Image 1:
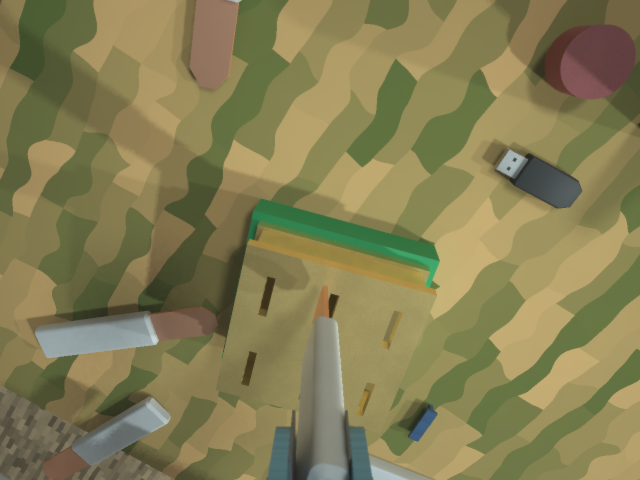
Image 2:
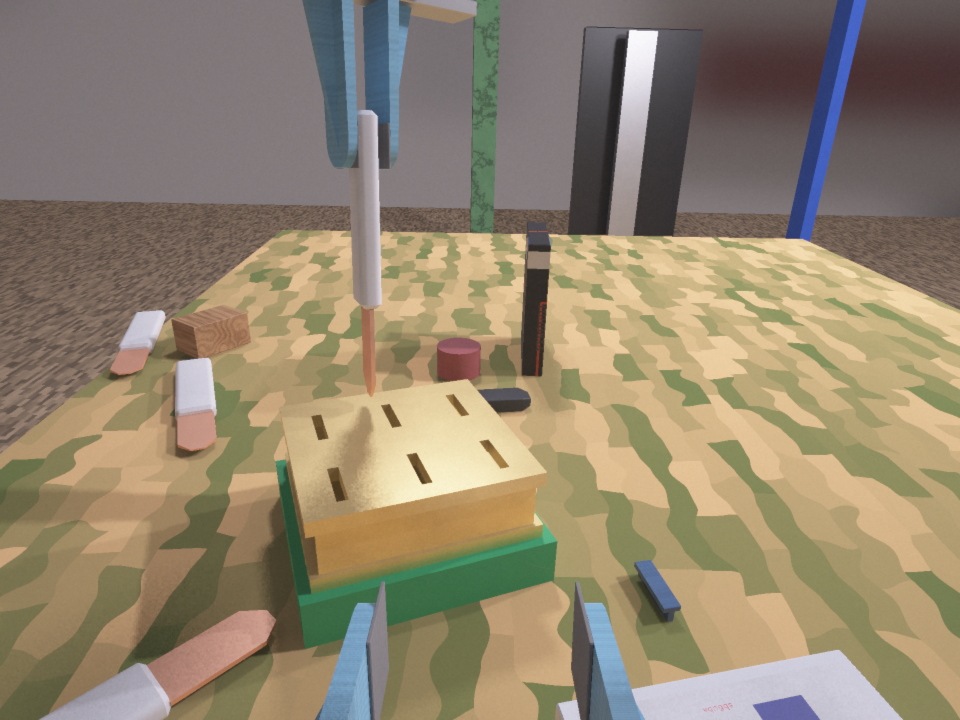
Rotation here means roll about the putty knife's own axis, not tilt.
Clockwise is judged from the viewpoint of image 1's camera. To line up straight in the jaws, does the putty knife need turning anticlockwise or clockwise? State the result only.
anticlockwise

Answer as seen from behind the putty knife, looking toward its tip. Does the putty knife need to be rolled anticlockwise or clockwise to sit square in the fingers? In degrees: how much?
15.5° anticlockwise
